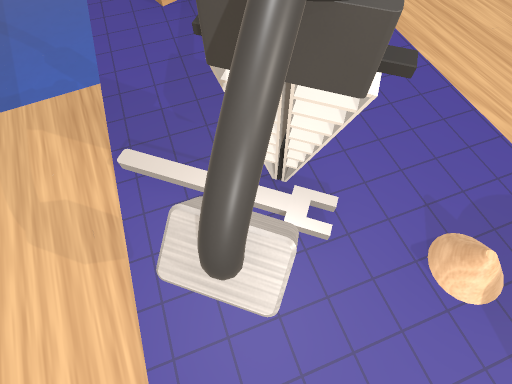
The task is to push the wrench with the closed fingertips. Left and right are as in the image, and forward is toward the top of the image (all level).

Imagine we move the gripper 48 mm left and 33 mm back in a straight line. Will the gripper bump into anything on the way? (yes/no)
yes
